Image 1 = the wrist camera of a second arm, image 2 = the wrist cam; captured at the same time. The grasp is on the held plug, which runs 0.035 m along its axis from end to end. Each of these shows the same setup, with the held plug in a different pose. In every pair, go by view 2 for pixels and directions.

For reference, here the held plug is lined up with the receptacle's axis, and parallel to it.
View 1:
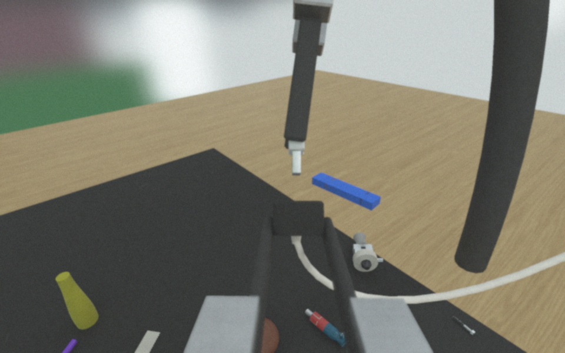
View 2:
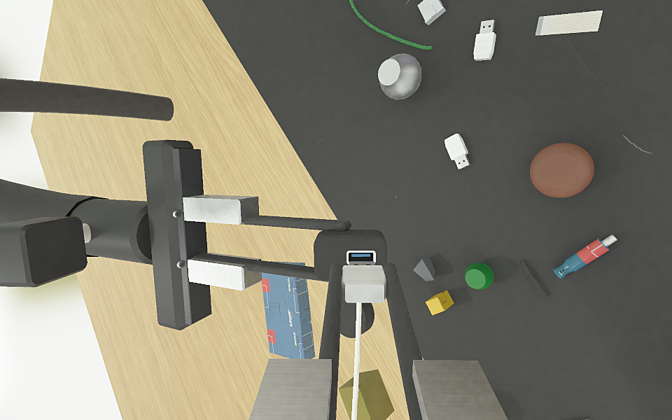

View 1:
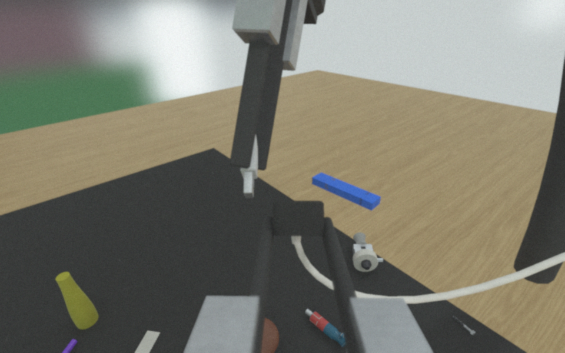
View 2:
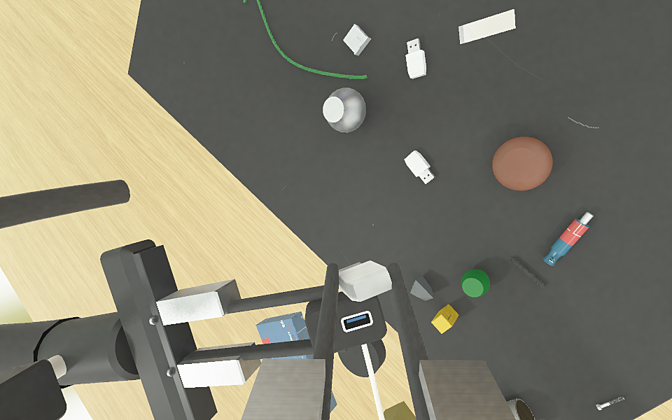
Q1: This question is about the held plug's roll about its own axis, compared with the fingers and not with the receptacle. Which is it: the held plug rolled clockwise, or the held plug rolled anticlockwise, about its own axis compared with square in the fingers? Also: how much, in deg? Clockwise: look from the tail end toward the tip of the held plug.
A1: 18.0° anticlockwise

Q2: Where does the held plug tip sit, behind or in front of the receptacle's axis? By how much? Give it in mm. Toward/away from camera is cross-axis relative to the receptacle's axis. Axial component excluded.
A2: 25.9 mm in front

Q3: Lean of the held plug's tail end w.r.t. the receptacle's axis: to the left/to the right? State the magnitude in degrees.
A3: 10.9° right

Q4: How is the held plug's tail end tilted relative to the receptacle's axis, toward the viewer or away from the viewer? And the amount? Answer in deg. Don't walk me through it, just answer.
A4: 1.1° toward
